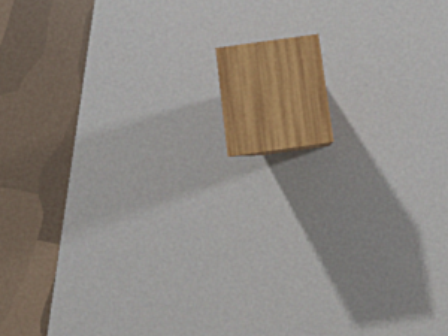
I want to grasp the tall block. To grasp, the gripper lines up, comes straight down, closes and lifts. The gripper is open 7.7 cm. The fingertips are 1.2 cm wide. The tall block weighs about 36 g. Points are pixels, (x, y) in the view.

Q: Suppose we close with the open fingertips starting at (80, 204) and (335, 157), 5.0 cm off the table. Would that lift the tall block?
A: No.
